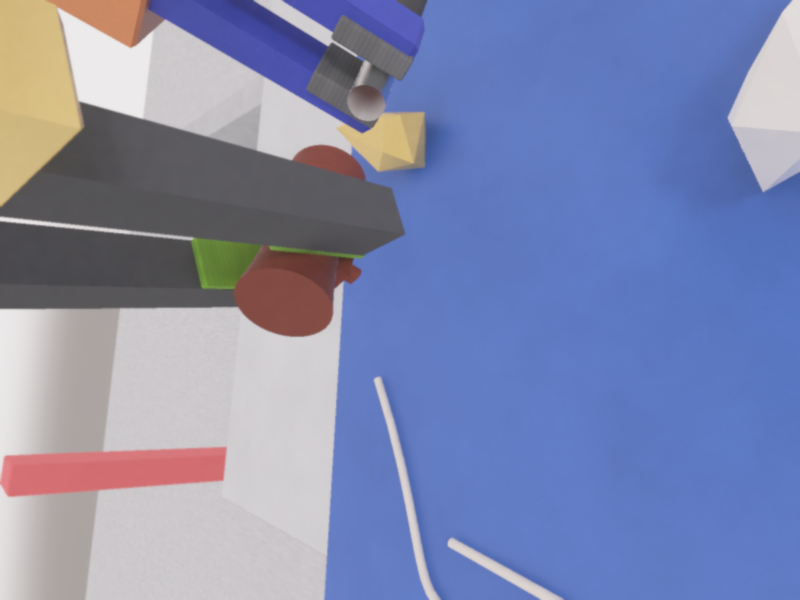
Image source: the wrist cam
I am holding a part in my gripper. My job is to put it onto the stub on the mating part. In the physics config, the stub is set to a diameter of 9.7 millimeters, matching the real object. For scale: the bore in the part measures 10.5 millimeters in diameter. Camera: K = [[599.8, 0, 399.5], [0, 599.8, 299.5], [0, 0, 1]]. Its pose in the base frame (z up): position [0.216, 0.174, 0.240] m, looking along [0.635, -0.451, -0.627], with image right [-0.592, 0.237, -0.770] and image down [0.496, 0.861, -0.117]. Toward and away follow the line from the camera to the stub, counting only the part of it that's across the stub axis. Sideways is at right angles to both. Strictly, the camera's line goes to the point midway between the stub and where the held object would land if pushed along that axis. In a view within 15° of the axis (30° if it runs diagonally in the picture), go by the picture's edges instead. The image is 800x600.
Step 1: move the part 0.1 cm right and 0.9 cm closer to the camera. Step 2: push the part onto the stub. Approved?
Not yet. Tilt the part's back end 2 degrees left, pivoting on its leading end. Then make that move, and push it straight on.
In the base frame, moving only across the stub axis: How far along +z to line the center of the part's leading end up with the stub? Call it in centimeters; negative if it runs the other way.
0.1
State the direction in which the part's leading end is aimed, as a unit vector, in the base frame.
[0.00, -0.90, -0.44]
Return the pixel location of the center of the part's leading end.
(327, 178)
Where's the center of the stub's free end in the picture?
(366, 103)
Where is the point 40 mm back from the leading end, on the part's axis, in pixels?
(285, 300)
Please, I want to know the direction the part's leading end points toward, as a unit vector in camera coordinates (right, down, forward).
[0.12, -0.72, 0.68]
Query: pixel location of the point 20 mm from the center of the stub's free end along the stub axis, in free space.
(349, 144)
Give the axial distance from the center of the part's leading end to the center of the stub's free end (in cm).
2.3 cm
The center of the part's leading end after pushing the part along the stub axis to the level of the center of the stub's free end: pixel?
(348, 129)
